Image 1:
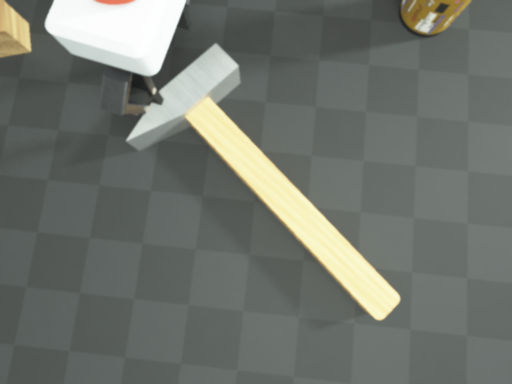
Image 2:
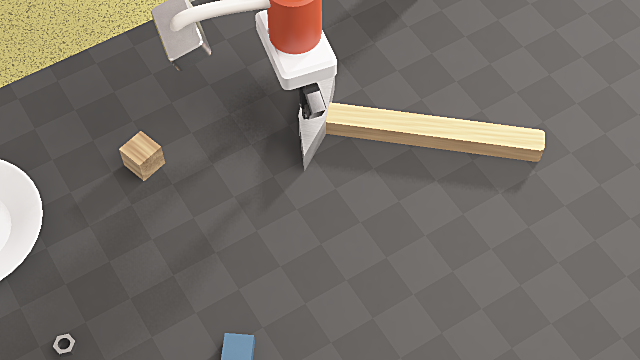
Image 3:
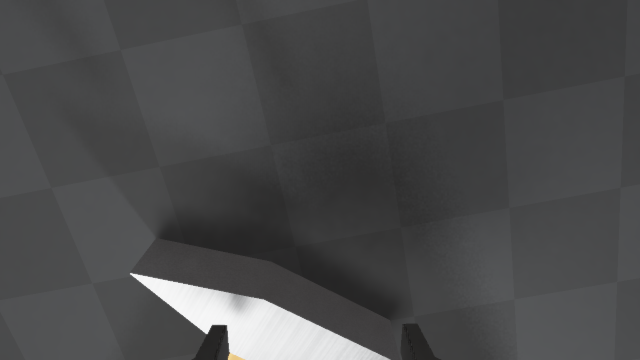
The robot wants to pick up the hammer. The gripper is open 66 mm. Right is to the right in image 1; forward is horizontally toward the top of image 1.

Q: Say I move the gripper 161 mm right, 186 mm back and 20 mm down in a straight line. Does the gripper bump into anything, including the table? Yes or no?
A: No
